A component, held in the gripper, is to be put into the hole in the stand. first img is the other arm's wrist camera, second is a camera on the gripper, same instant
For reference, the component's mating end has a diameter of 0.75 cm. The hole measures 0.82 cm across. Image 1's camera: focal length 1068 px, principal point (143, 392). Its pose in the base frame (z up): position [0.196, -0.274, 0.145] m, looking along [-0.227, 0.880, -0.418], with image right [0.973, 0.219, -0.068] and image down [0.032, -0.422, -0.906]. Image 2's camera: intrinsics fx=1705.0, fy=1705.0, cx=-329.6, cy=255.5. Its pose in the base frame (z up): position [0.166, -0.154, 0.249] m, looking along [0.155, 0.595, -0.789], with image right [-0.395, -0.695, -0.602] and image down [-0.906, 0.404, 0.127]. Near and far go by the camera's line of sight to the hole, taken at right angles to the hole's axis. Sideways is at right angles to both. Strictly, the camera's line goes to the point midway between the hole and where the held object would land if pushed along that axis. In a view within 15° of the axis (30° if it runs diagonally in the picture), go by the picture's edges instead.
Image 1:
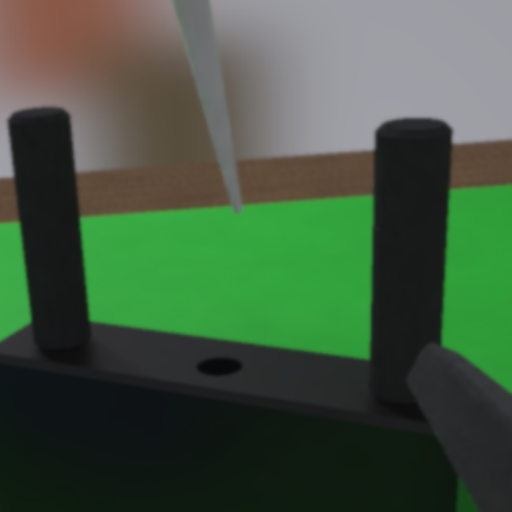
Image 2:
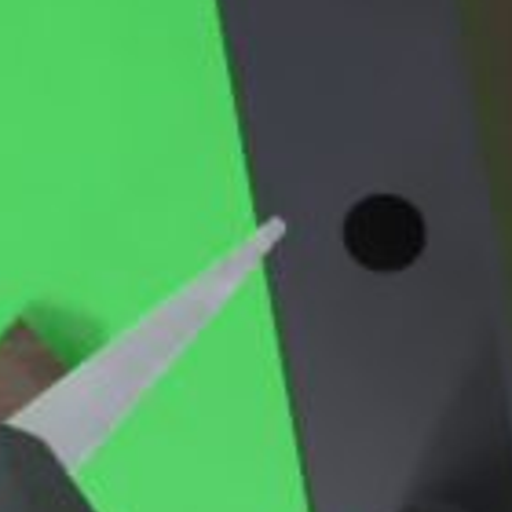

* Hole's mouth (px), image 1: (219, 366)
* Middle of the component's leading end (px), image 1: (238, 212)
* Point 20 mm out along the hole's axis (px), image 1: (214, 258)
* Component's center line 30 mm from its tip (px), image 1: (198, 34)
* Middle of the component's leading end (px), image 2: (277, 225)
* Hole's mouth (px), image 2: (383, 233)
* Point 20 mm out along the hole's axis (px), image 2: (325, 258)
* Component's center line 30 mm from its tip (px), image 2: (88, 402)
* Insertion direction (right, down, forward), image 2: [0.60, -0.13, 0.79]
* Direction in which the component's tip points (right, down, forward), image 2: [0.69, -0.48, 0.54]
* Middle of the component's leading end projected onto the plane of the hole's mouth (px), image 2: (366, 194)
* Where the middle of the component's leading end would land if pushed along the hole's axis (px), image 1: (243, 367)
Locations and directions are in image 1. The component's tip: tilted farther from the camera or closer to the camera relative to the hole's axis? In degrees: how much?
Closer, 23°
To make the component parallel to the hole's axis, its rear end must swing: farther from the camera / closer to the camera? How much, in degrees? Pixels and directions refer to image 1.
Closer, 23°
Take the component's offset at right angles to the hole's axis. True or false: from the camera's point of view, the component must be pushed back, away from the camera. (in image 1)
True
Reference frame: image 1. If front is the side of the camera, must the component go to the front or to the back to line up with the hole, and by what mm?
To the back, 0.9 mm.
